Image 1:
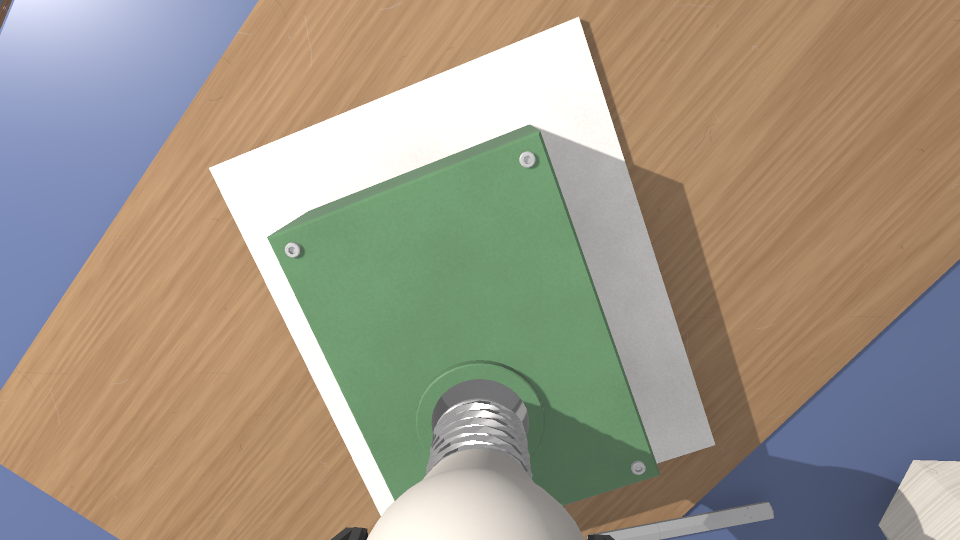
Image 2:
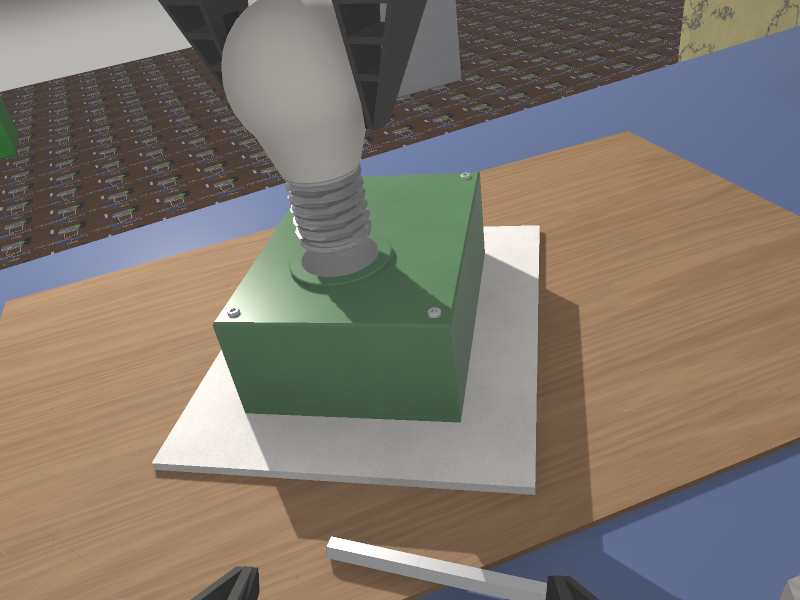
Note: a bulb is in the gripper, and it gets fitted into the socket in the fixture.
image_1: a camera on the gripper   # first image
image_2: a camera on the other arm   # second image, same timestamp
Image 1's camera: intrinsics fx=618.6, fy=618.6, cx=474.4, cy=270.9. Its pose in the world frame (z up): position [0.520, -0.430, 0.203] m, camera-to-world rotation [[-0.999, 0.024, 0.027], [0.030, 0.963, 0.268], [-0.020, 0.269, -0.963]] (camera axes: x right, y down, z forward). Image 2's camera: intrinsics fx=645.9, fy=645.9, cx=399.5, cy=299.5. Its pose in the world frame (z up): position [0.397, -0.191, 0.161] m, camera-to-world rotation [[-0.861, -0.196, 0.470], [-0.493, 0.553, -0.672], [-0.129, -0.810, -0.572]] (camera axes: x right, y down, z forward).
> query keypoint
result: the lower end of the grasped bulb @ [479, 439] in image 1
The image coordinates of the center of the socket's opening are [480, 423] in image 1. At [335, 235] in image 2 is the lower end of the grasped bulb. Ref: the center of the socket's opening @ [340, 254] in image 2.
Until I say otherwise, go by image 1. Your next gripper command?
It's lined up and straight, so slide it straight in.
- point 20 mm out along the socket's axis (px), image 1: [479, 464]
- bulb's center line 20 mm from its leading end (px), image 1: [478, 483]
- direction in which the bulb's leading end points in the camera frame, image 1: [0.02, -0.27, 0.96]
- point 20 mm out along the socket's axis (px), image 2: [329, 203]
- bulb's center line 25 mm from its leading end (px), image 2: [321, 167]
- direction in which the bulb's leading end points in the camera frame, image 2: [0.13, 0.81, 0.57]
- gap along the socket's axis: 8 mm
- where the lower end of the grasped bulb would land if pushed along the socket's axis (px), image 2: [339, 255]
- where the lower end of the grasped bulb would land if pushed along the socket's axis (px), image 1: [479, 424]
